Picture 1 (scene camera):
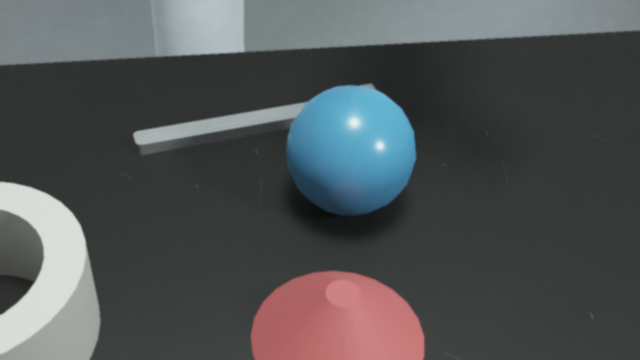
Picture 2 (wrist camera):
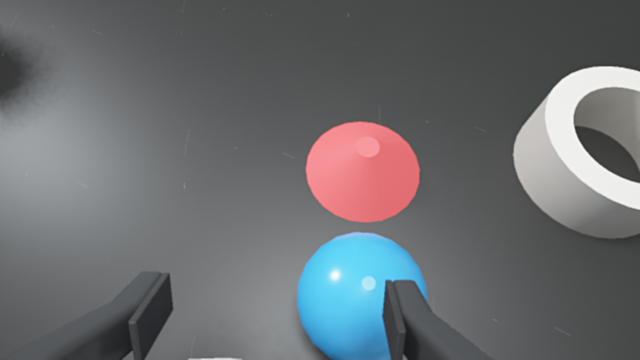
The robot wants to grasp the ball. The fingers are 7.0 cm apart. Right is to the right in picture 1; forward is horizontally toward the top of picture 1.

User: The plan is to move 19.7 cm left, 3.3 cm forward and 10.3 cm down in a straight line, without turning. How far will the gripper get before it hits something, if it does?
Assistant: All the way
